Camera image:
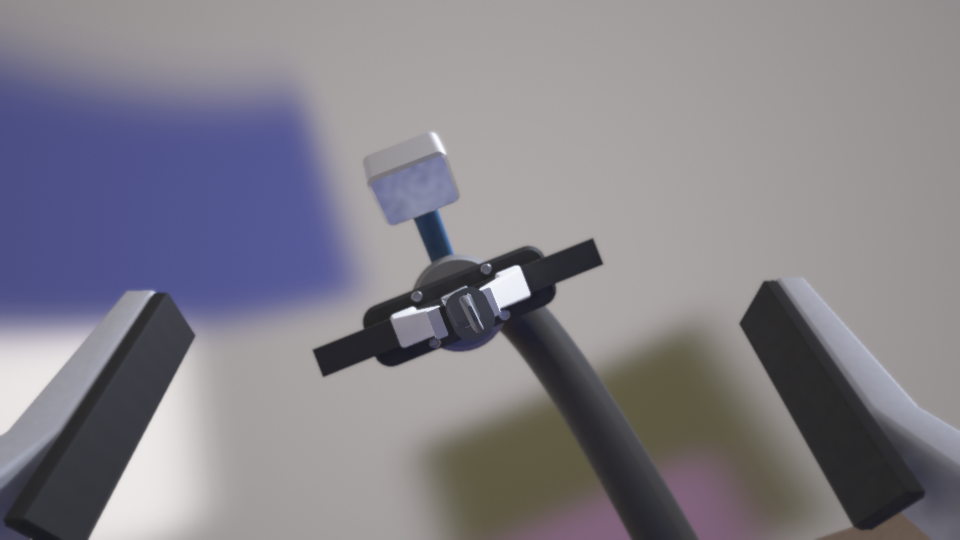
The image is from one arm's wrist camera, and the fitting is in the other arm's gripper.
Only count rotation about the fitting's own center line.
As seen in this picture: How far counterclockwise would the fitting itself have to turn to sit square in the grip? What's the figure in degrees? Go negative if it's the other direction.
-4
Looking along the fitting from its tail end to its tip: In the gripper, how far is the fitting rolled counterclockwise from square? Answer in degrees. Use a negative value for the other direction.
-4
